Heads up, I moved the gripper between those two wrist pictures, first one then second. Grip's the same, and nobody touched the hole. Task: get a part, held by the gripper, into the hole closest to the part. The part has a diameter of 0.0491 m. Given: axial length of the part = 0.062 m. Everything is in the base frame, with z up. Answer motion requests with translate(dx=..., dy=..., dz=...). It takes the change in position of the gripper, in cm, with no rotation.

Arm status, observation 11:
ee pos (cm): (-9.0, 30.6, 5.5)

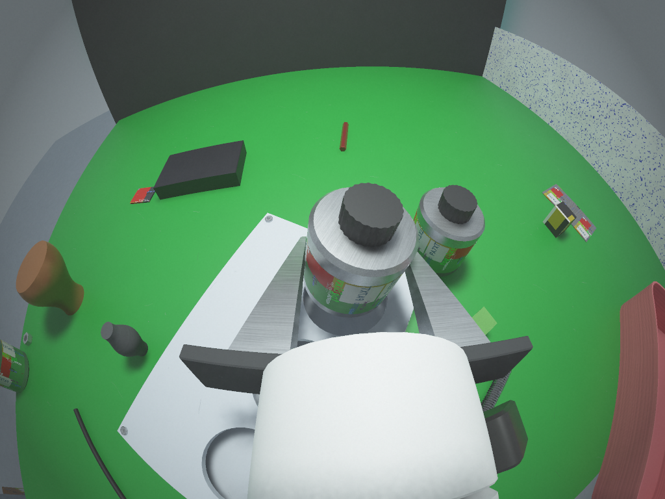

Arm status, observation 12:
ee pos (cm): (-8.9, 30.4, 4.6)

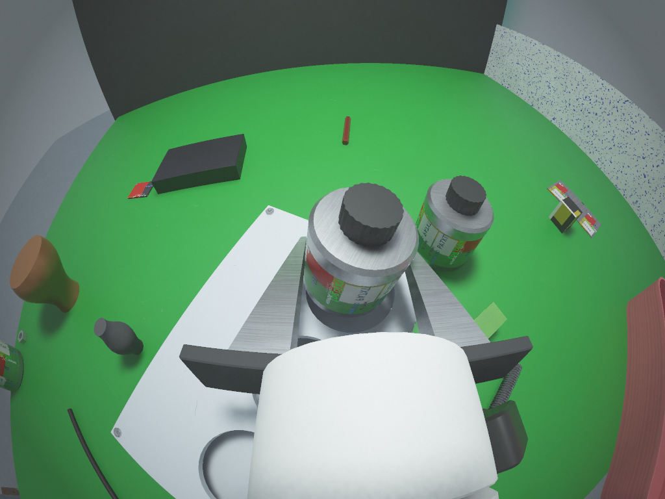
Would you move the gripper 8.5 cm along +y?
translate(dx=0.0, dy=8.5, dz=0.0)
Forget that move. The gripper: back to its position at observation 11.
translate(dx=-0.1, dy=0.2, dz=0.9)
